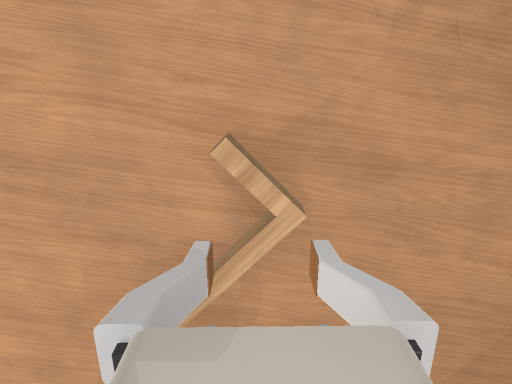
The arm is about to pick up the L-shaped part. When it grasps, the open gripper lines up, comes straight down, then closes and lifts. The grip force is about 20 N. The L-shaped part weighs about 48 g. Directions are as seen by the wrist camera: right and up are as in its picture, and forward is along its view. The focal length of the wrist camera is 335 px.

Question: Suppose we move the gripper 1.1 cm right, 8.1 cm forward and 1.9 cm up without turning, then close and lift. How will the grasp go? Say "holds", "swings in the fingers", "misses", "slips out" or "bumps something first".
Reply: holds

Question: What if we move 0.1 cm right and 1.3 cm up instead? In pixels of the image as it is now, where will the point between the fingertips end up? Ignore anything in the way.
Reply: (264, 232)

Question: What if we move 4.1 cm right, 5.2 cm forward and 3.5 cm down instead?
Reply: (322, 295)

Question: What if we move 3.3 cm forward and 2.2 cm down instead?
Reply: (260, 284)

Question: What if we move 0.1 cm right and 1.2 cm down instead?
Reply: (263, 282)
